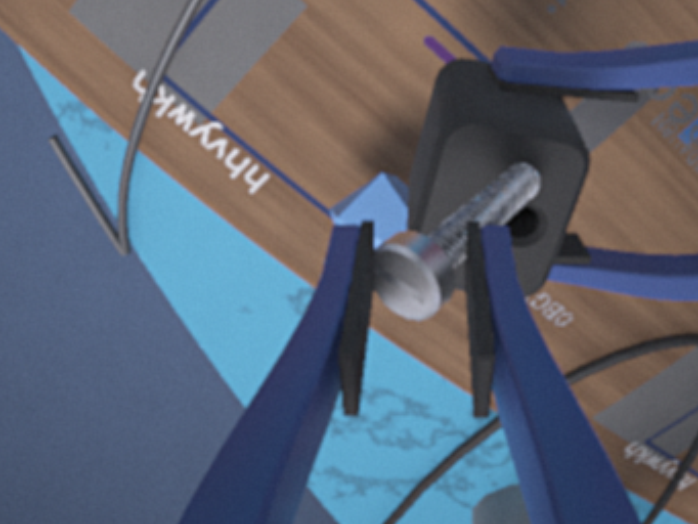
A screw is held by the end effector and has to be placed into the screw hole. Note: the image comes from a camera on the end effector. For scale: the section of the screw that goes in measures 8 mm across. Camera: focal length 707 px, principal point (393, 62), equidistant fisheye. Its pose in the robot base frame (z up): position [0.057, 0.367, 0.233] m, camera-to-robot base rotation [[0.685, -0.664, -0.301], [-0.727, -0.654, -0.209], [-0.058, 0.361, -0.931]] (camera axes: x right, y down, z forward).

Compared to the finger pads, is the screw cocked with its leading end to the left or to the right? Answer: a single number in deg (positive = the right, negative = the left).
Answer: 34

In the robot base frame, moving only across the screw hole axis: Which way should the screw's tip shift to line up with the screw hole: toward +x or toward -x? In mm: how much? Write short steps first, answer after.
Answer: Move to the right ≈ -2.9 mm, along [0.86, -0.50, -0.03]
Move away from the viewer ≈ 12.9 mm, along [-0.50, -0.86, 0.05]
x: -2.9 × 0.86 + 12.9 × -0.5 = -8.9 mm
=> -x, 8.9 mm

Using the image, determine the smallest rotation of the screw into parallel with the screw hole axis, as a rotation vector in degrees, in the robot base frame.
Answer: [24, 25, -2]

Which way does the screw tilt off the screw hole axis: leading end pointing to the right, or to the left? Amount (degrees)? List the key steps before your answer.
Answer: Leading end at (524, 179)
30 mm back along its center line: (448, 244)
If it were straight, that would be at (544, 255)
The difference has a component of 91.5 px to the left
At about 5.52 px/mm, that's 91.5 / 5.52 = 16.6 mm
Its back end leans asin(16.6 / 30) = 34° that way, so its leading end points to the right
=> Right, 34 degrees

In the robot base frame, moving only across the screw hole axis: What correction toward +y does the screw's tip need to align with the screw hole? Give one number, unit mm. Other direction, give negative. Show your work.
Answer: Move to the right ≈ -2.9 mm, along [0.86, -0.50, -0.03]
Move away from the viewer ≈ 12.9 mm, along [-0.50, -0.86, 0.05]
y: -2.9 × -0.5 + 12.9 × -0.86 = -9.6 mm
=> -9.6

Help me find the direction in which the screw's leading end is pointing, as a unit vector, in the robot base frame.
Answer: [0.37, -0.41, -0.83]

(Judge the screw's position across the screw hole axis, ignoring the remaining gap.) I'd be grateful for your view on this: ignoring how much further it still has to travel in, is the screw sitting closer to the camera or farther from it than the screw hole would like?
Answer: closer

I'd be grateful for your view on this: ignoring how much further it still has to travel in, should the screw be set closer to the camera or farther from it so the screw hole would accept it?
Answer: farther

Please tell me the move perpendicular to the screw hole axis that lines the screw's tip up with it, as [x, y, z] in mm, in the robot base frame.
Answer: [-9.0, -9.6, 0.7]
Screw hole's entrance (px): (522, 225)
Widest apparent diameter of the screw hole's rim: 38 px
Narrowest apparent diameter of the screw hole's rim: 31 px
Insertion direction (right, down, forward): [0.05, -0.31, 0.95]
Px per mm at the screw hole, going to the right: 4.4
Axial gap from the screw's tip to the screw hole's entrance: 2.2 mm
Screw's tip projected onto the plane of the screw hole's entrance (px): (523, 174)
